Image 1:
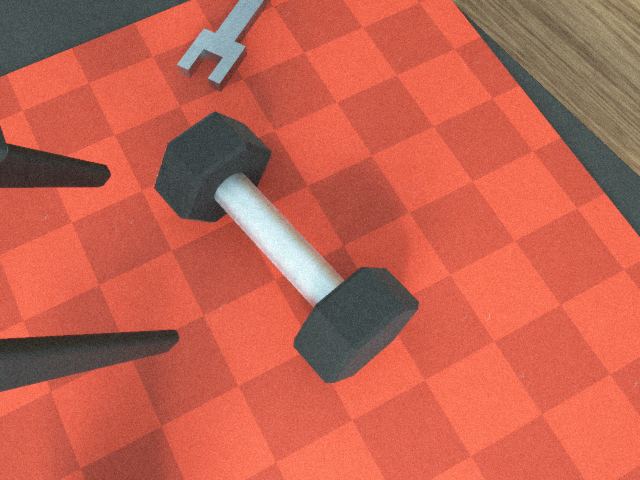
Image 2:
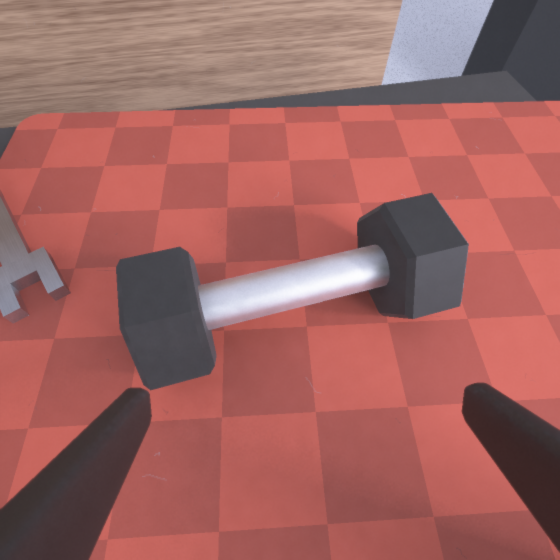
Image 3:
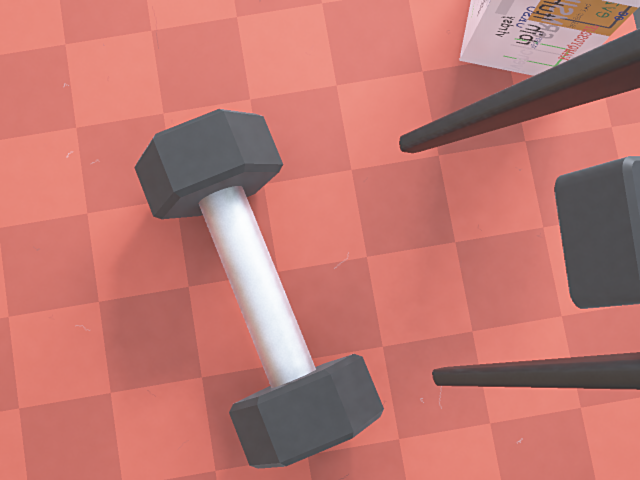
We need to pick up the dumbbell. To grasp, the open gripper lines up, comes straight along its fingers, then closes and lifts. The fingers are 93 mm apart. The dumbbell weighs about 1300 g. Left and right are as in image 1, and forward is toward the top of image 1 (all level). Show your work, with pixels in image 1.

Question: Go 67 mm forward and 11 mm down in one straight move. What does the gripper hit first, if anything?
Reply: Path of the gripper's tip: (137, 254) to (155, 150)
Height above the table: 90 mm to 79 mm
Nothing is in the way.
Answer: Nothing
